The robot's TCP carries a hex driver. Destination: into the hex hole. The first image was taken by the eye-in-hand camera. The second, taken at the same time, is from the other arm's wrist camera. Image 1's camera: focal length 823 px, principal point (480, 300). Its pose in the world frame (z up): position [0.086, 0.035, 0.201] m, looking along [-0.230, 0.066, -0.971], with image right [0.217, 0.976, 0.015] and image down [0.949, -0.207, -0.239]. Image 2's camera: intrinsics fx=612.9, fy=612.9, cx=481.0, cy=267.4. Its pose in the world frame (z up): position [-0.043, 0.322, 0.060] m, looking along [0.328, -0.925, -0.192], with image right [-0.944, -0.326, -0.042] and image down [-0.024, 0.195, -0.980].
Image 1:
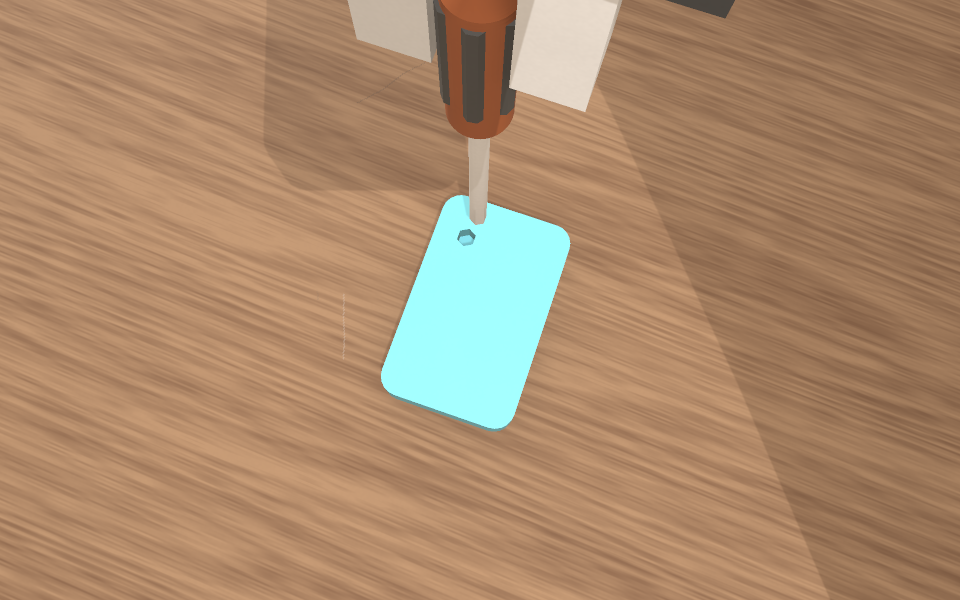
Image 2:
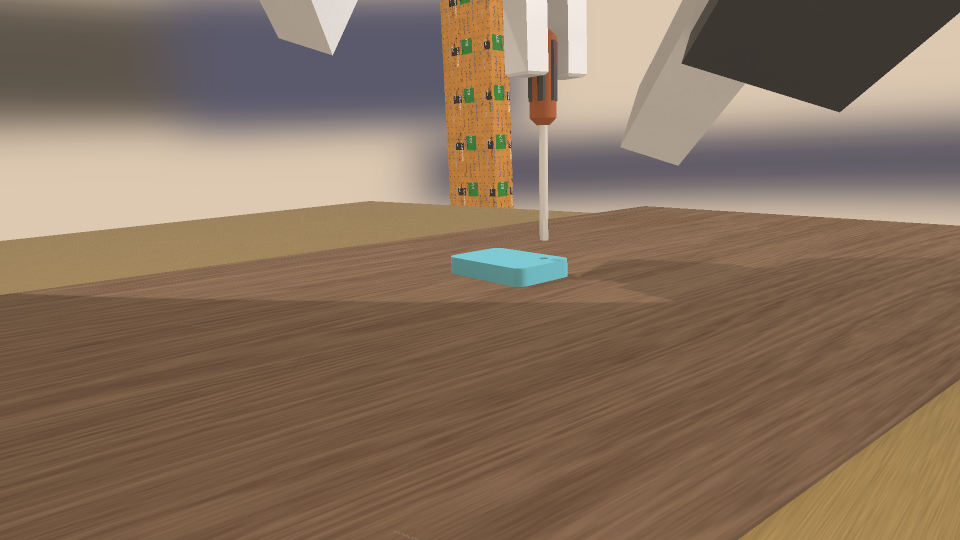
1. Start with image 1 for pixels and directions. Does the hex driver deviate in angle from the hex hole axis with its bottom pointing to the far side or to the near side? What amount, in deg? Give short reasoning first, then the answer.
Bottom at (478, 217)
50 mm back along its center line: (479, 119)
If it were straight, that would be at (481, 122)
The difference has a component of 3.4 px to the far side
At about 5.2 px/mm, that's 3.4 / 5.2 = 0.7 mm
Its upper end leans asin(0.7 / 50) = 1° that way, so its bottom points to the near side
Answer: 1° to the near side
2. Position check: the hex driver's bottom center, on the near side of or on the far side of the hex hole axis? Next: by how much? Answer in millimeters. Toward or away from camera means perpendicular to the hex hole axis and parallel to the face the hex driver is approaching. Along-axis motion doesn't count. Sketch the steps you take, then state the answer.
Image 1: bottom at (478, 217), hex hole at (466, 237)
Image 2: bottom at (544, 240), hex hole at (543, 258)
Let g be the gap along the axis, d the offset away from image 1's camera, and s the offset to the right in image 1
s ≈ 2.7 mm
In image 1 it looks 4.6 mm out along the axis: 0.31 g + 0.95 d - 0.02 s = 4.6
In image 2 it looks 8.2 mm out along the axis: 0.98 g - 0.08 d - 0.16 s = 8.2
Solving: g = 9.0 mm, d = 2.0 mm
Answer: 2.0 mm to the far side
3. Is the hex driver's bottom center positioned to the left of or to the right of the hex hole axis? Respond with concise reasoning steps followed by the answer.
Bottom at (478, 217), hex hole at (466, 237)
Gap along the axis ≈ 9.0 mm
Pushed straight in, it lands at (477, 230)
Its miss has a component of 11.1 px right
Scale that way ≈ 4.07 px/mm
Offset = 11.1 / 4.07 = 2.7 mm
Answer: right
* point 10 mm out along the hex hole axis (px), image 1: (466, 224)
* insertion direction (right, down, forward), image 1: [-0.01, 0.24, 0.97]
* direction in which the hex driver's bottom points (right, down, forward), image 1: [-0.01, 0.25, 0.97]
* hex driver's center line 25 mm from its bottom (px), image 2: (543, 185)
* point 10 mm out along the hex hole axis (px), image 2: (542, 237)
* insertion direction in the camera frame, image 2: [0.04, 0.98, 0.19]
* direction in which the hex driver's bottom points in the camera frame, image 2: [0.03, 0.98, 0.19]
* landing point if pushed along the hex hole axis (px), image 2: (544, 259)
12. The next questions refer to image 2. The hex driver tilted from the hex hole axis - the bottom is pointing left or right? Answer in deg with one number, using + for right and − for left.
-1
